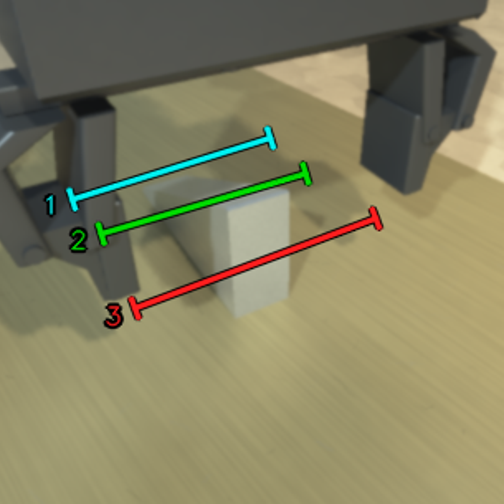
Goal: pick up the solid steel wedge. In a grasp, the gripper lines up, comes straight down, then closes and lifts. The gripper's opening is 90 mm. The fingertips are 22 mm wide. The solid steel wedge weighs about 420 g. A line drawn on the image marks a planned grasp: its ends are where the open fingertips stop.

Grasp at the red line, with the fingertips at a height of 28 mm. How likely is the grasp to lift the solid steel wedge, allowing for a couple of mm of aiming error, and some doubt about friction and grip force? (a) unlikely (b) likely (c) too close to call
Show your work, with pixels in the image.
Open fingertips: [134, 308] and [375, 218]
Way in: clear.
The fingers overlap it by 19 mm from their tips.
Width at the pads: 21 mm
Once gripped, the pads press on it head-on.
Weight: about 420 g
Center of mass: [219, 225], 33 mm horizontally from the middle of where it's gripped
The pads can hold that.
Answer: b
